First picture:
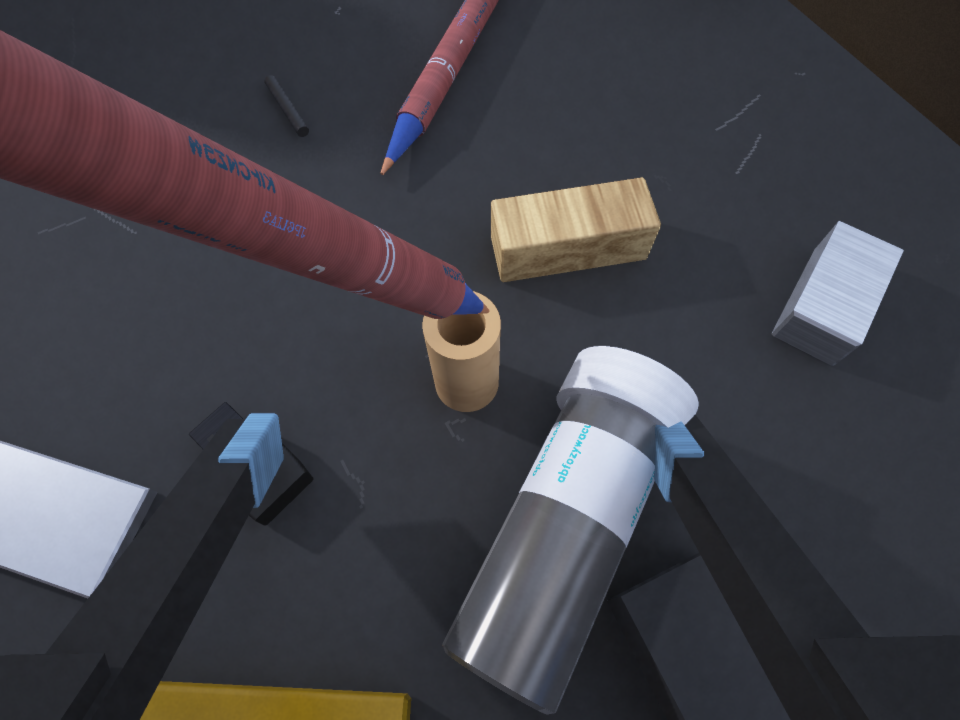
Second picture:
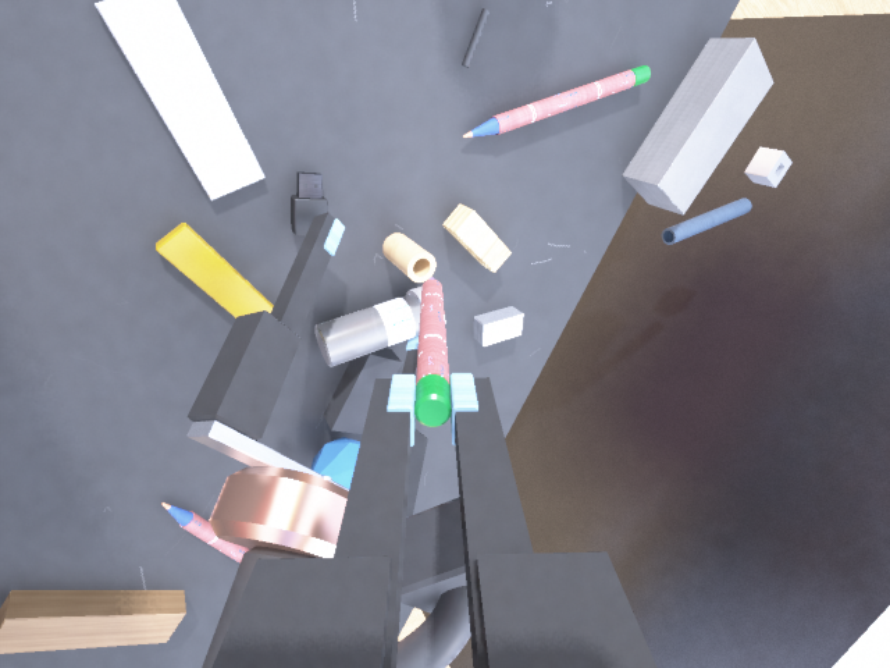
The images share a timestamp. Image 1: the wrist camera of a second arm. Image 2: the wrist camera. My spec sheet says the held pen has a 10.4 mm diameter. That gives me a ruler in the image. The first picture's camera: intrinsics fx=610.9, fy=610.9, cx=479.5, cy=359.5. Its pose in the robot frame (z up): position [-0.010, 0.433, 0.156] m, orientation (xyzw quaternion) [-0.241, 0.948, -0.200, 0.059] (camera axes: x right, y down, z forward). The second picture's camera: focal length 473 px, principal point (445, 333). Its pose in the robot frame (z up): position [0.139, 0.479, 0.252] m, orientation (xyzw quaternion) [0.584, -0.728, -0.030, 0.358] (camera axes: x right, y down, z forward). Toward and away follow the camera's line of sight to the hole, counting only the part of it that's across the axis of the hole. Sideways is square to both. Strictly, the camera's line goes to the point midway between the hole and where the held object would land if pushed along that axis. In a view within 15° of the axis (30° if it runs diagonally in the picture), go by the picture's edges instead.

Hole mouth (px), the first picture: (461, 323)
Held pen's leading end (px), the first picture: (487, 310)
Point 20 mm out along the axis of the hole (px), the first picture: (457, 276)
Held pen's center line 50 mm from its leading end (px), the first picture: (346, 252)
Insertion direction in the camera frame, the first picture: [0.01, 0.41, 0.91]
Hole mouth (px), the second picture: (421, 267)
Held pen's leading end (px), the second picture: (431, 277)
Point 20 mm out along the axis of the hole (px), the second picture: (439, 281)
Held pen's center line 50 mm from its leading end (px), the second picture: (432, 306)
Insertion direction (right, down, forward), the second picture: [-0.49, -0.46, 0.74]
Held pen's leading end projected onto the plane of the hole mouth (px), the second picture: (427, 274)
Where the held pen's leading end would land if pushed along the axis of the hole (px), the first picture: (487, 322)
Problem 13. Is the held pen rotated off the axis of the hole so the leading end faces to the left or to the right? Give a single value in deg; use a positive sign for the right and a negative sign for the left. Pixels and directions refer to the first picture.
24
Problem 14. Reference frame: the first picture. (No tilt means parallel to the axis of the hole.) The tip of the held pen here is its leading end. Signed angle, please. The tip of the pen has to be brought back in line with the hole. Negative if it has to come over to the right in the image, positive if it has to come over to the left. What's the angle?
24°
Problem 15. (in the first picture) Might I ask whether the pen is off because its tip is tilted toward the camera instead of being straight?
No
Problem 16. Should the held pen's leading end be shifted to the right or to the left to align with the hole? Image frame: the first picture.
Left
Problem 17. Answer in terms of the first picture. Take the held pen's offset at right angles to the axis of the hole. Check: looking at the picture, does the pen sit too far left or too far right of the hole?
Too far right
